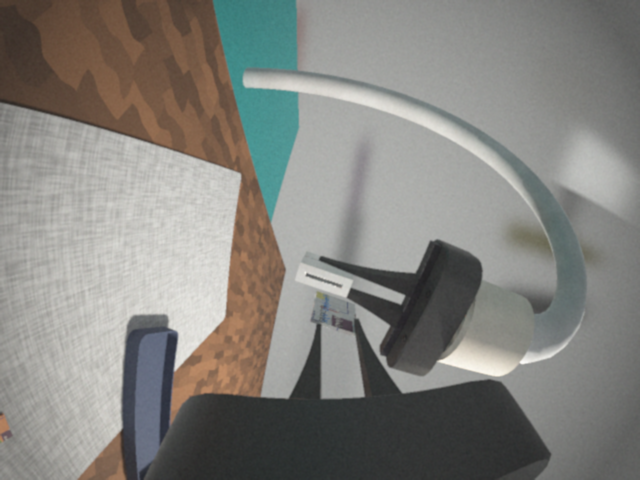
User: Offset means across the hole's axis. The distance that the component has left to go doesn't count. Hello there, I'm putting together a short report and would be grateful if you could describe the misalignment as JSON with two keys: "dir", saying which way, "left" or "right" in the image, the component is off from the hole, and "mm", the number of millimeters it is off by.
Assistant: {"dir": "right", "mm": 9.0}
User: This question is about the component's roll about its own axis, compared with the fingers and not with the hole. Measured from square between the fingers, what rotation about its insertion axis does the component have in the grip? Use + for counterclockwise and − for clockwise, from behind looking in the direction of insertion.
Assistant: -22°
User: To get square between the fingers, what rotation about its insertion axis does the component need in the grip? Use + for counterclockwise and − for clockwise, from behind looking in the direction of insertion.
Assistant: 22°
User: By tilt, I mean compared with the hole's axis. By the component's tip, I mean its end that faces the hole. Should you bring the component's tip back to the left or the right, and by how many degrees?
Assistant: The right, 2°
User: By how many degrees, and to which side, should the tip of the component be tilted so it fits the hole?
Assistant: 2° to the right
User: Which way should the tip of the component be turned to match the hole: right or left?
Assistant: Right
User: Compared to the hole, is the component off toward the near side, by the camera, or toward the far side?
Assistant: Toward the far side, 5.3 mm.
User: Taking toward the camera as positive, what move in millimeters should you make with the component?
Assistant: 5.3 mm
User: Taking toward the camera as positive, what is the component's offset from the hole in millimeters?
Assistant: -5.3 mm
